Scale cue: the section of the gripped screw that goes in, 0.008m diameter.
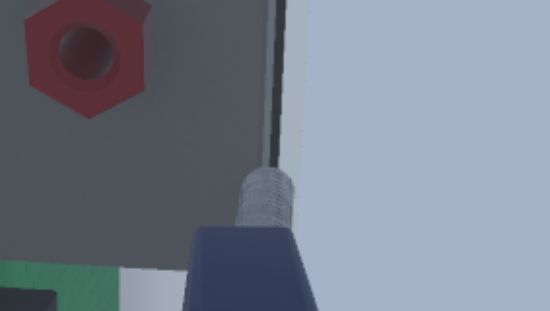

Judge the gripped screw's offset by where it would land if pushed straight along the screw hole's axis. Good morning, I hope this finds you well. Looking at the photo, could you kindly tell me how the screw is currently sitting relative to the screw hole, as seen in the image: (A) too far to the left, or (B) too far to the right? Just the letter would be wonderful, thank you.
B

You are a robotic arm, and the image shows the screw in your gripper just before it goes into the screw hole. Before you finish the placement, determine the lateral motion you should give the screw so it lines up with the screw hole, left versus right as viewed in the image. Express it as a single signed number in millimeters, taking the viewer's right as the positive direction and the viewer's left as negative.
-32 mm

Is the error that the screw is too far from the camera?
Yes

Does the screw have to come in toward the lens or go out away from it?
in

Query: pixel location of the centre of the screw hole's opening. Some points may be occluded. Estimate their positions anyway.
(84, 56)

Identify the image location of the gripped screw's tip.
(267, 189)

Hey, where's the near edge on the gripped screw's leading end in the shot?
(276, 167)

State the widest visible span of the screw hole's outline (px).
57

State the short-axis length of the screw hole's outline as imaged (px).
51

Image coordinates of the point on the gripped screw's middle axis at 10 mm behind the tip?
(264, 221)

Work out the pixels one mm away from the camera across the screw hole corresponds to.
6.2

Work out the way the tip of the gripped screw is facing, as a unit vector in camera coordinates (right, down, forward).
[0.11, -0.50, 0.86]

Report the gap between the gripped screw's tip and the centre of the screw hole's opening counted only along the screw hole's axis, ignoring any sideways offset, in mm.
9

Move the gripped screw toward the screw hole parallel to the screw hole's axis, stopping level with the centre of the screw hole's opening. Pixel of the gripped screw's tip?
(270, 162)
